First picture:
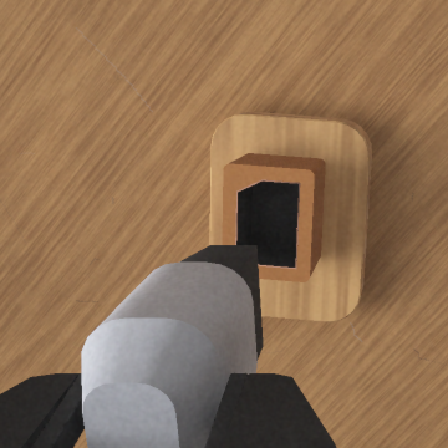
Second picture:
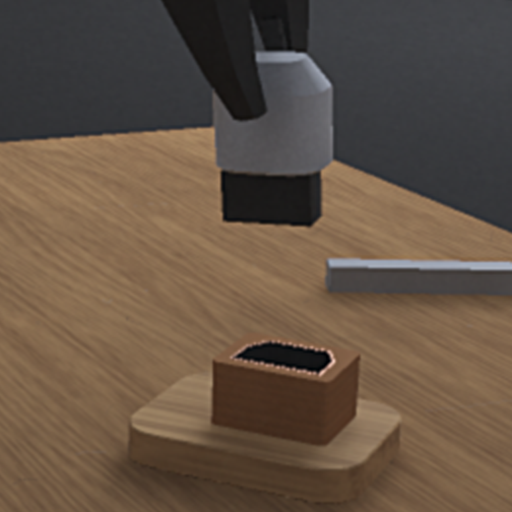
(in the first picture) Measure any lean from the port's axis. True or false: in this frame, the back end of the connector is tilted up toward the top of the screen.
False
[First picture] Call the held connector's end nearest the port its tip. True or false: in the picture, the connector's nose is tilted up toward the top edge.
True
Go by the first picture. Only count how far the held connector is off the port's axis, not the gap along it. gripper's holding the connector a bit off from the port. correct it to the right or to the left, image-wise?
to the left
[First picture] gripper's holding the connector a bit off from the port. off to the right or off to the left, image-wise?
to the right
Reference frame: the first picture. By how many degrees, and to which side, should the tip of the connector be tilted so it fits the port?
2° to the right
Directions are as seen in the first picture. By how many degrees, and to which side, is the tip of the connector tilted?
2° to the left
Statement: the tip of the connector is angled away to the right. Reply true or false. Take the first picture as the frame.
false
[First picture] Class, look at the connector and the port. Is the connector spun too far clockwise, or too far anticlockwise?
anticlockwise
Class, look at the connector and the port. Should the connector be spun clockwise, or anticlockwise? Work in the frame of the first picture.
clockwise
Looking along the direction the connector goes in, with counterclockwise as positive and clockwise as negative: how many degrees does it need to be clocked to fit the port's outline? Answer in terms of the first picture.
-4°
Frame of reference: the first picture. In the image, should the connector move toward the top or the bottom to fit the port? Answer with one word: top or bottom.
top
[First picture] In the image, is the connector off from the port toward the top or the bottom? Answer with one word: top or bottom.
bottom
